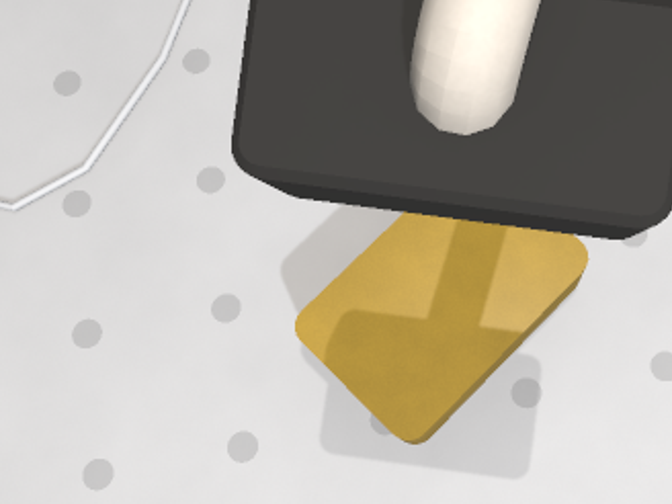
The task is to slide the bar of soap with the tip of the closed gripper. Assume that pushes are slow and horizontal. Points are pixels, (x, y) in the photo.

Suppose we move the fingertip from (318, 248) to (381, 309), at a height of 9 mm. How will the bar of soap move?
It slides, and turns counterclockwise by about 20° (seen from above).
